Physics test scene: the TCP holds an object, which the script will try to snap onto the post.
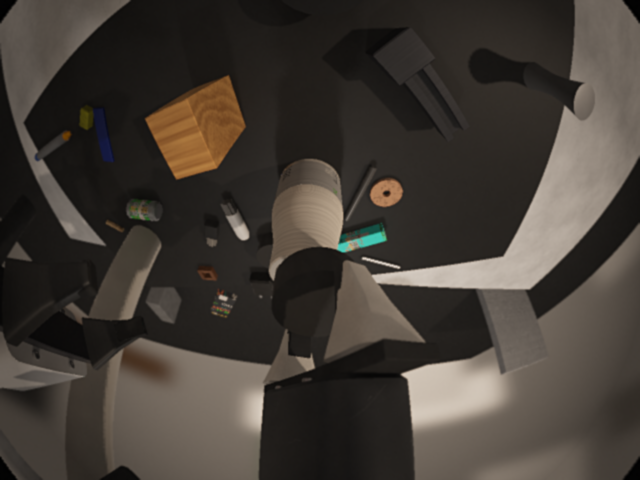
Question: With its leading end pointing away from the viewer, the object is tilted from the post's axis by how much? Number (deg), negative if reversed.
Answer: 17
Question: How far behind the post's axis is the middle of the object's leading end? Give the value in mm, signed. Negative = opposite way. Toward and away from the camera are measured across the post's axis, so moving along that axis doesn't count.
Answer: -14.5
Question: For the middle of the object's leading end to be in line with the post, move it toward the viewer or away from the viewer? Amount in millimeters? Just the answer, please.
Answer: 14.5 mm away
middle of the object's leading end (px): (317,282)
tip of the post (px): (303,275)
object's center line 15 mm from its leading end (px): (319,301)
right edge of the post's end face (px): (336,276)
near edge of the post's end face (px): (303,254)
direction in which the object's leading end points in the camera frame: [-0.07, -0.51, 0.86]
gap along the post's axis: 14.2 mm
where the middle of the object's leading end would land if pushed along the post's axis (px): (317,263)
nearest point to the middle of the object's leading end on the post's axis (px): (302,294)
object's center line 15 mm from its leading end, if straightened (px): (316,305)
